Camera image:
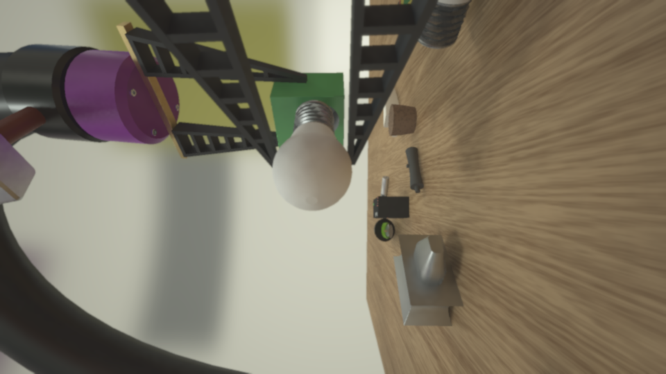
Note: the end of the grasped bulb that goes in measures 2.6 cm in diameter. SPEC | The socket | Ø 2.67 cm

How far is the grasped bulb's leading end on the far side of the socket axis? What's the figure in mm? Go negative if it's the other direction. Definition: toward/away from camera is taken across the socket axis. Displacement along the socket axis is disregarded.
-7
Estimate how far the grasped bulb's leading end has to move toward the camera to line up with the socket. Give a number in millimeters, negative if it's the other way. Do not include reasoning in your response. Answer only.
-7
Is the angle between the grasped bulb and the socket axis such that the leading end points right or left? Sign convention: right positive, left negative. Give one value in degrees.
-1
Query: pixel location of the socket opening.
(320, 120)
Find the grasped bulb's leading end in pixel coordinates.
(314, 116)
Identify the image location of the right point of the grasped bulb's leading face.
(332, 117)
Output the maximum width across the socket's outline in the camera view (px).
38
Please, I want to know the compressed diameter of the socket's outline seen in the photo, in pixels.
33
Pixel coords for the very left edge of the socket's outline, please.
(300, 119)
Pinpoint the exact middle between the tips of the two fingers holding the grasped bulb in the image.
(313, 163)
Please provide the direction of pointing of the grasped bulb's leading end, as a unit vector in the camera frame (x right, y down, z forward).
[-0.03, -0.73, 0.69]
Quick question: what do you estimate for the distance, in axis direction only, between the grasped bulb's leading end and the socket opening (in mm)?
6
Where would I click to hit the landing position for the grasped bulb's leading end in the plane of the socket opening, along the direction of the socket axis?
(314, 111)
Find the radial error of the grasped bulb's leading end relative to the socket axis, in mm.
8
